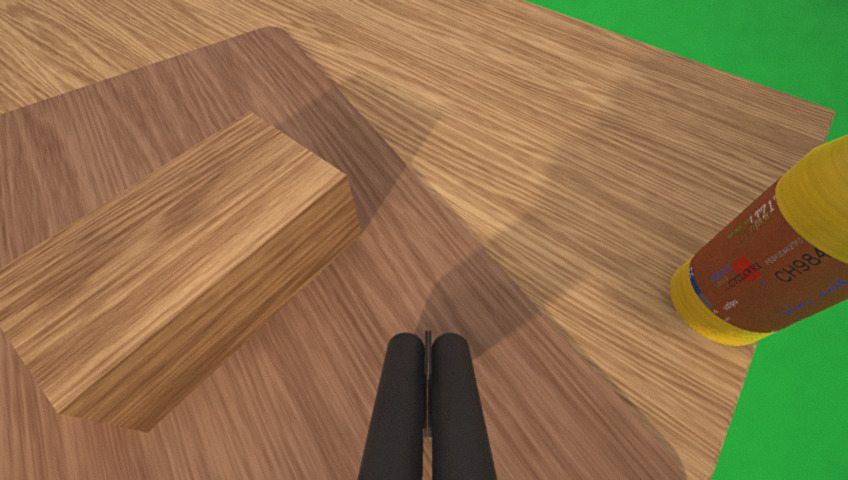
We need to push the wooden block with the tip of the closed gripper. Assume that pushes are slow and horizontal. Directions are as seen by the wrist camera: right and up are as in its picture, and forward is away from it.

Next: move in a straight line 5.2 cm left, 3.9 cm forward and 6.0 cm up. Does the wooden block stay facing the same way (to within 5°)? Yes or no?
No

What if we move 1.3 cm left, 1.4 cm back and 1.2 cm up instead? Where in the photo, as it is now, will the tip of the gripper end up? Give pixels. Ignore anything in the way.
(389, 333)

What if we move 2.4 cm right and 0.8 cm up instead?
(495, 336)
